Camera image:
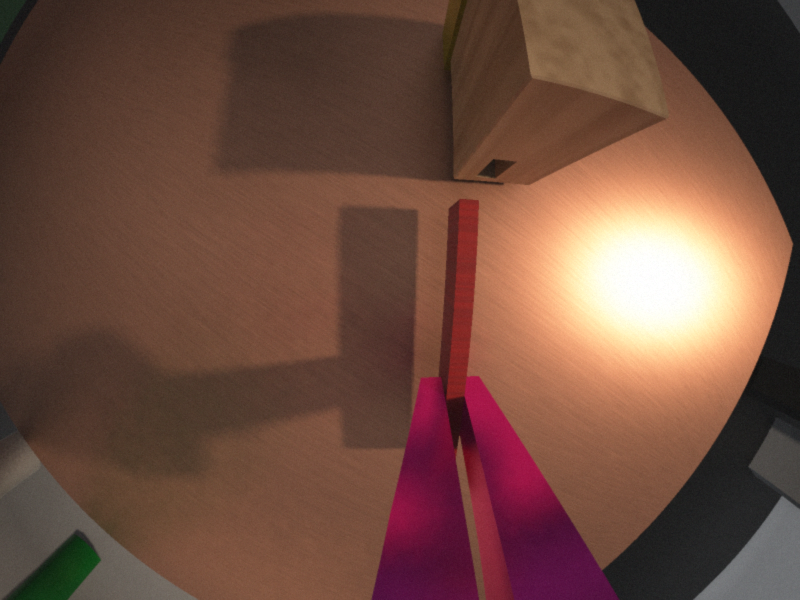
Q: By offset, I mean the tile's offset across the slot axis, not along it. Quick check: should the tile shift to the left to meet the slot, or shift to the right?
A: It should shift to the right.
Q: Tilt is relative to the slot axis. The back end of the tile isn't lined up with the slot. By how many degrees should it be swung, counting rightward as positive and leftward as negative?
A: +2°
